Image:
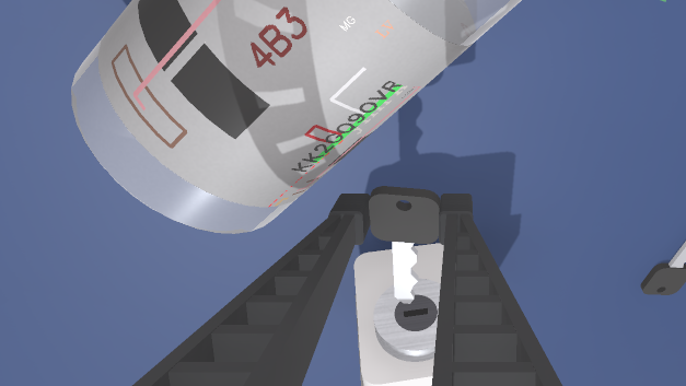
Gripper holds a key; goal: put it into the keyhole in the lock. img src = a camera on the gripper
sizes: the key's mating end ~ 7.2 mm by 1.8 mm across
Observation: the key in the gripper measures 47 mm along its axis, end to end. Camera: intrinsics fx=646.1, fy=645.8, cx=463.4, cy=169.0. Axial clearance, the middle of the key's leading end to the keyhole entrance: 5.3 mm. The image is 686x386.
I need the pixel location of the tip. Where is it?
(407, 301)
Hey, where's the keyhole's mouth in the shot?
(416, 312)
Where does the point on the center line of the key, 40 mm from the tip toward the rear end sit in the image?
(404, 211)
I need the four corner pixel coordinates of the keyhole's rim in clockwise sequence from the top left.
(403, 311), (427, 308), (428, 313), (404, 317)
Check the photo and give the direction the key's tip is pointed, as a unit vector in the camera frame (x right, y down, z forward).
[-0.05, 0.72, 0.69]
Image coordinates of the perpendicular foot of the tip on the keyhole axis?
(415, 302)
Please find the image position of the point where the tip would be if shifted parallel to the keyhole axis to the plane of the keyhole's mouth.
(408, 310)
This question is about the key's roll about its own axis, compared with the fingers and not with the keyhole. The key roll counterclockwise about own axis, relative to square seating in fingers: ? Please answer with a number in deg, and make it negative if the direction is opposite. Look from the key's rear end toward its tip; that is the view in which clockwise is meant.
-4
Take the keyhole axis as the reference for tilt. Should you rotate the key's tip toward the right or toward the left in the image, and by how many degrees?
Toward the right, 2°
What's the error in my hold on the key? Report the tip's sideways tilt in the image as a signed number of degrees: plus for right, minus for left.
-2°
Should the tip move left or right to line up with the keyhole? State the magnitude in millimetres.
right, 2.4 mm
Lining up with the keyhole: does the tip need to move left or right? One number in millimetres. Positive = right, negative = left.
2.4
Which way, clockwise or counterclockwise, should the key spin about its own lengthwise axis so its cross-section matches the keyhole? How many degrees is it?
counterclockwise, 14°
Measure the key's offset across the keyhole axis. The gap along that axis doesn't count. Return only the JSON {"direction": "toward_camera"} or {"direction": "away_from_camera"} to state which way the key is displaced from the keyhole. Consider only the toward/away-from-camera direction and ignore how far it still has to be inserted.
{"direction": "away_from_camera"}
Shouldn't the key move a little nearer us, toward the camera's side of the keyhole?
Yes
